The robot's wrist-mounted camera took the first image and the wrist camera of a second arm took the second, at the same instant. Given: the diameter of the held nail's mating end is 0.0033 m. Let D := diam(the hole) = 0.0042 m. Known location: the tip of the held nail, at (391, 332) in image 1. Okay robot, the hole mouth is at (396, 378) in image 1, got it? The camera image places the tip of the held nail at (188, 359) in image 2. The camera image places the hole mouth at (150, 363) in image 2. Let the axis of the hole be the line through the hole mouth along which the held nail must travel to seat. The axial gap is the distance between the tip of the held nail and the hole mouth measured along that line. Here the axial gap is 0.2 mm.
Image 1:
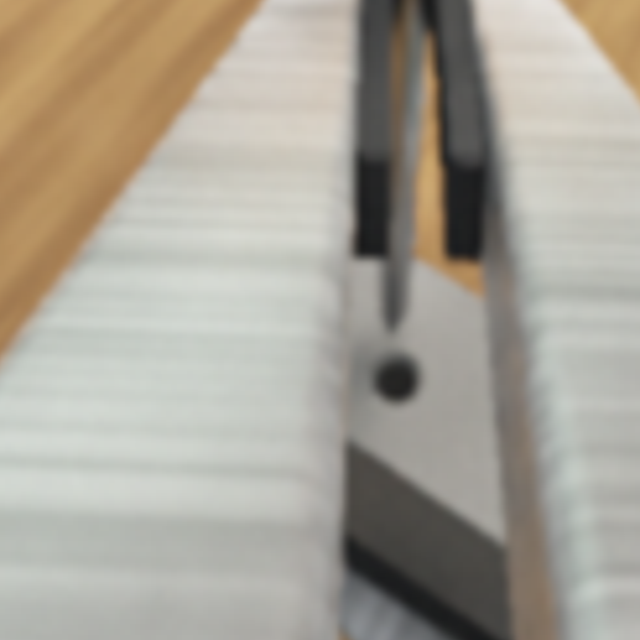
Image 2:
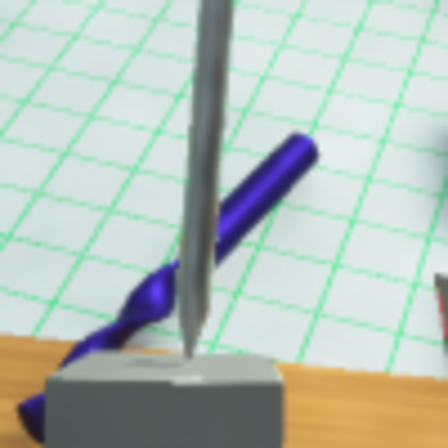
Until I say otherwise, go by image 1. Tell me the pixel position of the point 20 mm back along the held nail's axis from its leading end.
(398, 217)

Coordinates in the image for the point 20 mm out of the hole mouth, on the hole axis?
(393, 273)

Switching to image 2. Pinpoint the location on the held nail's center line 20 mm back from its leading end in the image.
(205, 144)

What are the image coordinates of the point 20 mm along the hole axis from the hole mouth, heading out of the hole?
(153, 143)

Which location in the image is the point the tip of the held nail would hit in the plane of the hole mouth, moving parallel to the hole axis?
(188, 362)

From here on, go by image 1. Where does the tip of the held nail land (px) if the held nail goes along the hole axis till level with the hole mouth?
(391, 333)

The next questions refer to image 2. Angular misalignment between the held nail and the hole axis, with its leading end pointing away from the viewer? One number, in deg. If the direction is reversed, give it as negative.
1

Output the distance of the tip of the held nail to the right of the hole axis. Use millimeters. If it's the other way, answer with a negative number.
4

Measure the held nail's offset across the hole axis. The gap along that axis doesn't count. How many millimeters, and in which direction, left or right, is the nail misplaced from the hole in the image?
4 mm, right

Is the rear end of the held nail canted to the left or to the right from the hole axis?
Right

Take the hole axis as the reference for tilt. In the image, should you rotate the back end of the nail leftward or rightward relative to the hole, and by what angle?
Leftward, 3°

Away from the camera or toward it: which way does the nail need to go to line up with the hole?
toward

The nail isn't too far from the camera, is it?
Yes, it is.

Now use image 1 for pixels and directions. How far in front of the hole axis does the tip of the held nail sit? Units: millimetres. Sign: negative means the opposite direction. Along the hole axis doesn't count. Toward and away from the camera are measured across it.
-4
